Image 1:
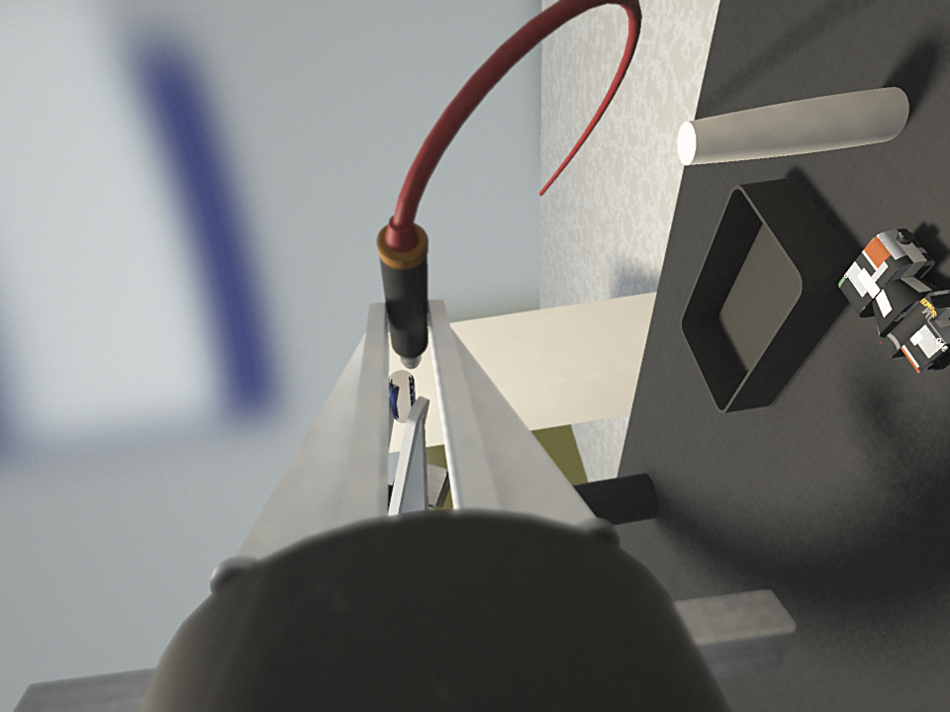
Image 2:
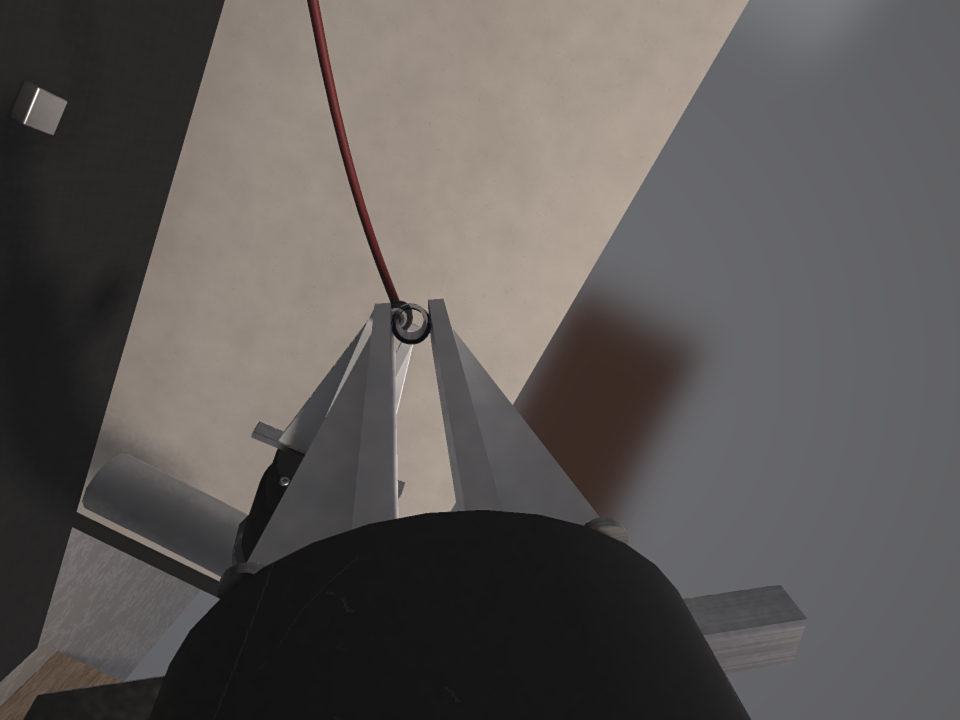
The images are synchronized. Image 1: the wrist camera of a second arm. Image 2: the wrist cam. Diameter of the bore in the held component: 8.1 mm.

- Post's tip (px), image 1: (411, 361)
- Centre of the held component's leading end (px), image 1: (401, 381)
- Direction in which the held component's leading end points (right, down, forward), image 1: [0.07, -0.45, -0.89]
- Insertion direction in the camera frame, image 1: [0.07, -0.45, -0.89]
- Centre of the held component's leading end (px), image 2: (410, 319)
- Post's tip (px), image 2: (396, 318)
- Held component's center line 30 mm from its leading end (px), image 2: (411, 324)
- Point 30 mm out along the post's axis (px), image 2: (393, 322)
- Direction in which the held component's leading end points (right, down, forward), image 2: [-0.13, -0.11, 0.99]
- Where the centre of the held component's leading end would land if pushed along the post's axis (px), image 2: (410, 317)
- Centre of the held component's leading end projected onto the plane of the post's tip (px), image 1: (397, 355)

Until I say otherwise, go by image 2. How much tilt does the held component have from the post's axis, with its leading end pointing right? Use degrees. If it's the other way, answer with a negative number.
0.0

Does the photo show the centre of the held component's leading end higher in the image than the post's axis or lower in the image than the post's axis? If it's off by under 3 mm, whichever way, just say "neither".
neither

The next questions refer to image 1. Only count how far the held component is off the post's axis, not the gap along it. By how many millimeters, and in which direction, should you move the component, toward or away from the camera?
3.0 mm toward the camera

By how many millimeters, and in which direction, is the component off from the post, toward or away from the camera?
3.0 mm away from the camera
